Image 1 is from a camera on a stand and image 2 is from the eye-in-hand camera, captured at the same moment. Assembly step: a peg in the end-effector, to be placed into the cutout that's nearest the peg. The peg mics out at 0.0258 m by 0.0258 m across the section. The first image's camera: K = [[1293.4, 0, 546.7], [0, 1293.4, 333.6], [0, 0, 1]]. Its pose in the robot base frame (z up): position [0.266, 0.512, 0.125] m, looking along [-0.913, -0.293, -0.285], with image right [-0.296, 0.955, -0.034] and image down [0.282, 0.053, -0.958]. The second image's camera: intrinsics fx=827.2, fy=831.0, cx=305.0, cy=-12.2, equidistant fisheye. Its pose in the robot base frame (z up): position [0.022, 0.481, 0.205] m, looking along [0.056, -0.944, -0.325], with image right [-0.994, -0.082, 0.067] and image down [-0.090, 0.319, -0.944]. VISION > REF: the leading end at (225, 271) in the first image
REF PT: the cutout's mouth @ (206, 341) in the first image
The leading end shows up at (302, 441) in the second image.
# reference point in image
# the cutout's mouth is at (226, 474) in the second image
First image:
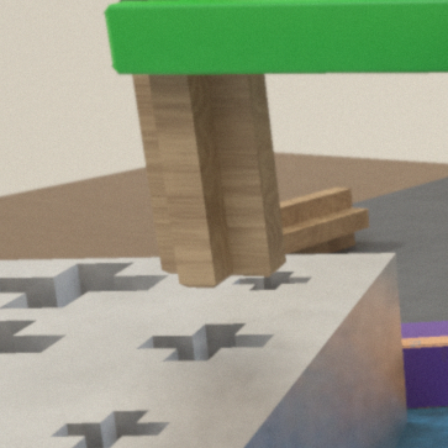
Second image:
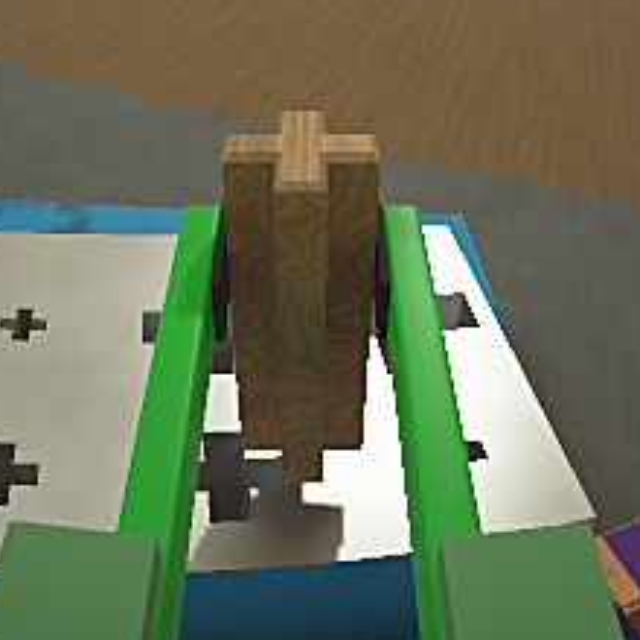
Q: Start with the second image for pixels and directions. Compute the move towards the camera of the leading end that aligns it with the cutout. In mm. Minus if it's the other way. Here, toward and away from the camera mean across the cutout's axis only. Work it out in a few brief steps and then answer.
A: The second image: leading end at (302, 441), cutout at (226, 474)
The first image: leading end at (225, 271), cutout at (206, 341)
Let g be the gap along the axis, d the offset away from the second image's camera, and s the offset to the right in the second image
s ≈ 16.2 mm
In the second image it looks 7.9 mm out along the axis: 0.61 g + 0.79 d - 0.05 s = 7.9
In the first image it looks 15.0 mm out along the axis: 0.96 g + 0.13 d + 0.24 s = 15.0
Solving: g = 11.3 mm, d = 2.3 mm
So: 2.3
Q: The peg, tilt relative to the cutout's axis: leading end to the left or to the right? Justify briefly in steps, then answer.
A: Leading end at (302, 441)
50 mm back along its center line: (301, 268)
If it were straight, that would be at (319, 267)
The difference has a component of 18.2 px to the left
At about 5.47 px/mm, that's 18.2 / 5.47 = 3.3 mm
Its back end leans asin(3.3 / 50) = 4° that way, so its leading end points to the right
So: right
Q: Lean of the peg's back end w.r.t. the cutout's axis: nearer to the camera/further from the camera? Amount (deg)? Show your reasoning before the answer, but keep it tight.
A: Leading end at (302, 441)
50 mm back along its center line: (301, 268)
If it were straight, that would be at (319, 267)
The difference has a component of 1.5 px nearer to the camera
At about 3.34 px/mm, that's 1.5 / 3.34 = 0.4 mm
Its back end leans asin(0.4 / 50) = 0° that way
So: 0 degrees
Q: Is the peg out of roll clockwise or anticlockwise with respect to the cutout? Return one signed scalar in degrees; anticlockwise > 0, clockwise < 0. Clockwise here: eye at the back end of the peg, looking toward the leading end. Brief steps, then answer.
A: Across its leading end, its midline runs from (248, 440) to (355, 440)
Matched to the cutout, that would run from (248, 446) to (354, 434)
So it's rolled about 9° clockwise
So: -9
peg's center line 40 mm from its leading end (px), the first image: (200, 89)
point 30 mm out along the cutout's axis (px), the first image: (190, 201)
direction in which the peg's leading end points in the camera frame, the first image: [0.04, 0.94, 0.35]
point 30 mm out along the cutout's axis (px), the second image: (227, 387)
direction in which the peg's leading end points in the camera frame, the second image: [0.00, 0.94, 0.33]
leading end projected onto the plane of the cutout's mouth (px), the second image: (298, 471)
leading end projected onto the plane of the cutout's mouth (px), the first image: (230, 320)
